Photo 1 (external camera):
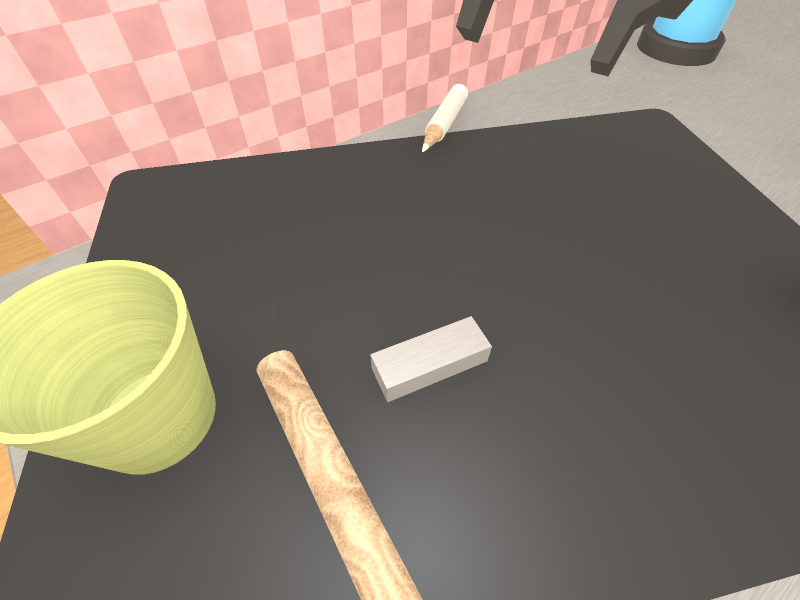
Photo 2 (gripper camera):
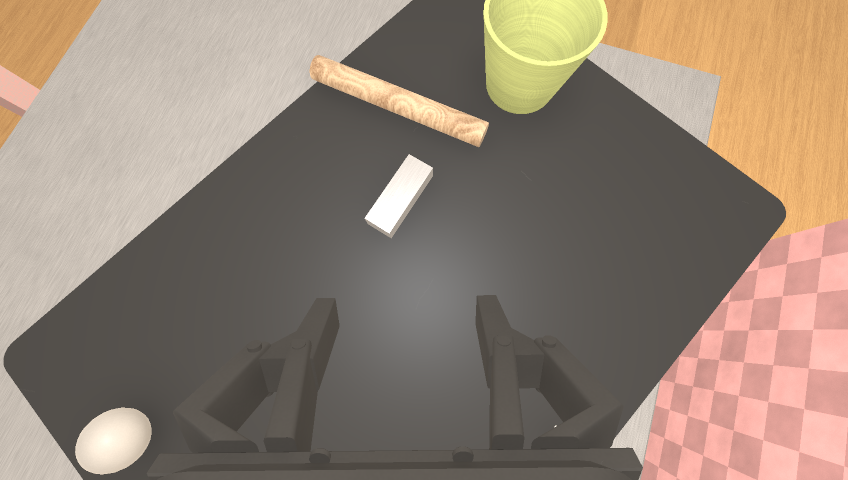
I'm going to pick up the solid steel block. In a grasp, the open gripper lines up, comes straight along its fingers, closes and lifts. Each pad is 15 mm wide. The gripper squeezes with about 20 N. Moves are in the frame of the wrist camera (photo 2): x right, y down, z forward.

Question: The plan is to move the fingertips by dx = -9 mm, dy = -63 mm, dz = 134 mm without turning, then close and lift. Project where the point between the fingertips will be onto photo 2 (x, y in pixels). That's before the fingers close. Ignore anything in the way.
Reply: [402, 197]

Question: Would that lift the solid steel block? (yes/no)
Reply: no
